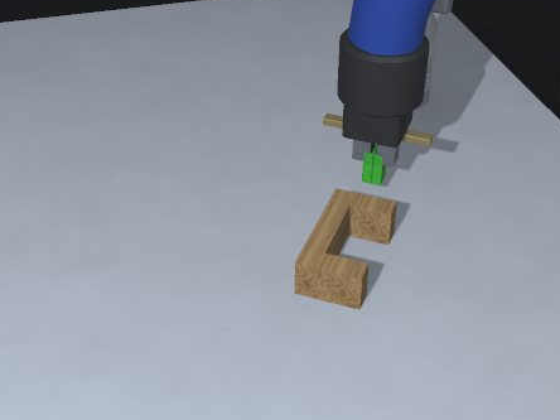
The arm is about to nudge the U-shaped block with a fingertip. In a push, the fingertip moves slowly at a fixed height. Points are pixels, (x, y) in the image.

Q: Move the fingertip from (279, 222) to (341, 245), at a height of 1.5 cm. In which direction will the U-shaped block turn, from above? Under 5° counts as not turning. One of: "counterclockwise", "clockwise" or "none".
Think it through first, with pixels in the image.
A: In the image, it goes mostly right.
The center of mass is at (339, 244).
The push's line passes through the center of mass.
Pushing right, through the center of mass, slides it with almost no turn.
Answer: none
